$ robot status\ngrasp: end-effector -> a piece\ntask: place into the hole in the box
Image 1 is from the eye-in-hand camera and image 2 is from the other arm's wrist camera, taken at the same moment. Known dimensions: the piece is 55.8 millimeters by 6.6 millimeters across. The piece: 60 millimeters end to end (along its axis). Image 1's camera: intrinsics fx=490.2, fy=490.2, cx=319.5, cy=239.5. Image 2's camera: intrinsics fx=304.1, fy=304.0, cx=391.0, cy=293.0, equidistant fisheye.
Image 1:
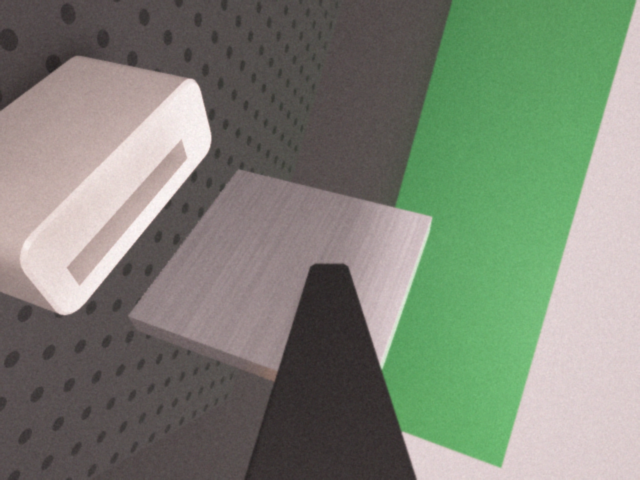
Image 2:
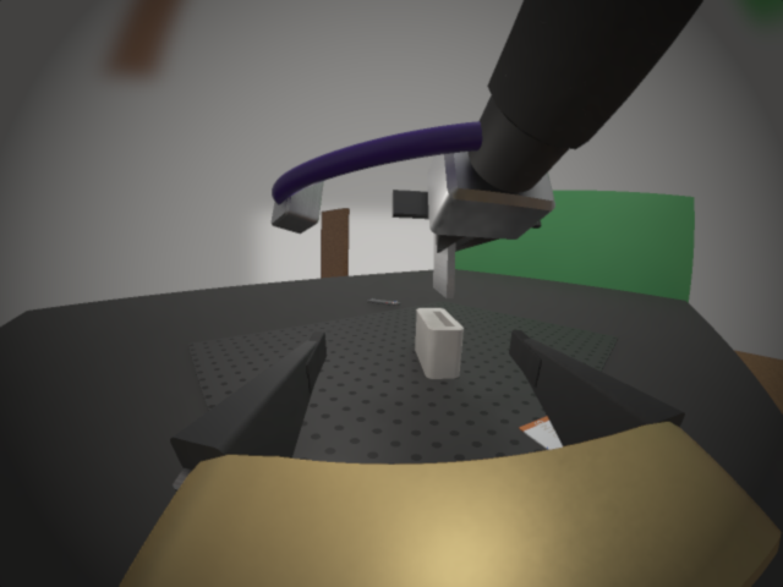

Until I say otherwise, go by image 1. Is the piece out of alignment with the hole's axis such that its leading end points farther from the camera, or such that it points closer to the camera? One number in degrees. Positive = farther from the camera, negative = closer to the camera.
1
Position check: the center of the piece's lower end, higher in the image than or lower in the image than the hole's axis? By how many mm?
lower, 5.3 mm
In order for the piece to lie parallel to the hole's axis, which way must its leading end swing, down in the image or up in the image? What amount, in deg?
0 deg
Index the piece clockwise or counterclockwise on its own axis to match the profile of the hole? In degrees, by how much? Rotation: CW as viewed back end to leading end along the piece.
0 deg
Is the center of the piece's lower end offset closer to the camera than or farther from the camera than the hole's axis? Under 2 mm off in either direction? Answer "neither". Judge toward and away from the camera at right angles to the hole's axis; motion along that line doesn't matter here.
closer
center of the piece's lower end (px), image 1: (192,241)
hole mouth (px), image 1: (135,205)
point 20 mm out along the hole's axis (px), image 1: (191,221)
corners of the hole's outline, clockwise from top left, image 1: (181,138), (187,158), (79,286), (66,267)
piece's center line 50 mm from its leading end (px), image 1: (363,292)
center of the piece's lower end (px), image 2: (442,292)
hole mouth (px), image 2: (442,318)
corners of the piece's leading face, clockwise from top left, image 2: (433,287), (439,287), (454,298), (446,298)
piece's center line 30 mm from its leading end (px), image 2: (443,260)
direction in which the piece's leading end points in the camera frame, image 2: [0.00, 0.98, 0.18]
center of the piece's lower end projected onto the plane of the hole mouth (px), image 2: (441,320)
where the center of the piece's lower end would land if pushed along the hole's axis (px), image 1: (113,217)
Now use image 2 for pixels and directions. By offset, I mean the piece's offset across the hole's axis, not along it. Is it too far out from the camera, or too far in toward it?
Too far in toward the camera, 9.6 mm.
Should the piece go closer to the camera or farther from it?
Farther
